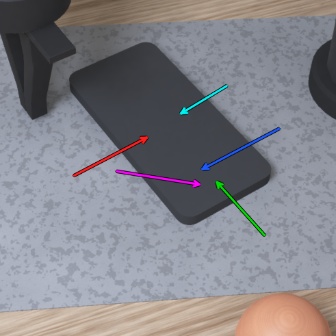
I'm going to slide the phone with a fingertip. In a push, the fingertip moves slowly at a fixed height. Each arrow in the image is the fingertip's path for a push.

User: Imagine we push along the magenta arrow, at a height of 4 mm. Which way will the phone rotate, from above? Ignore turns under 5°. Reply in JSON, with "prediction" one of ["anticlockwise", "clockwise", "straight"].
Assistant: {"prediction": "anticlockwise"}
